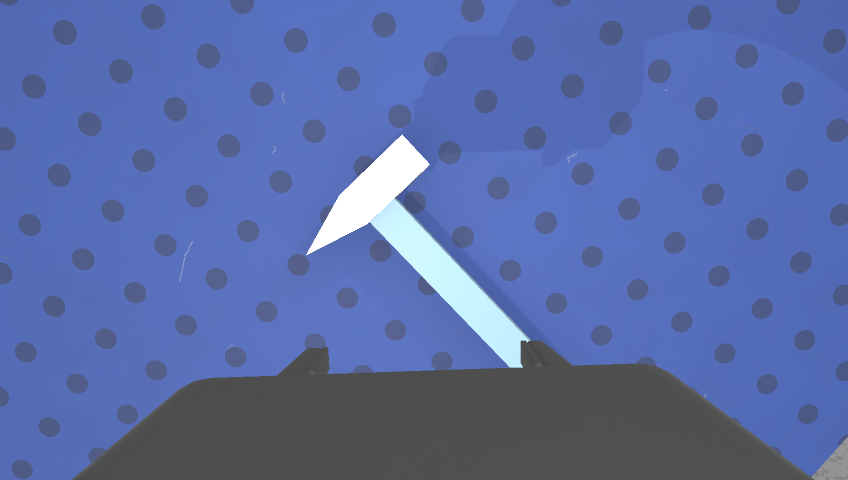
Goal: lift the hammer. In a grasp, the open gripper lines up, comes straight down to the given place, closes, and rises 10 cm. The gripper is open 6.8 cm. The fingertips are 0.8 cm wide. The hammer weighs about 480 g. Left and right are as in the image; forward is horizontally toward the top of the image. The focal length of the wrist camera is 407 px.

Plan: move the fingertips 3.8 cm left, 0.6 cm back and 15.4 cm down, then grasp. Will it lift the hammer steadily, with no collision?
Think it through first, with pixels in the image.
Open fingertips: [323, 278] and [416, 275]
Their height above the table: 0.4 cm
Way in: a finger hits the hammer at [421, 275].
Answer: No
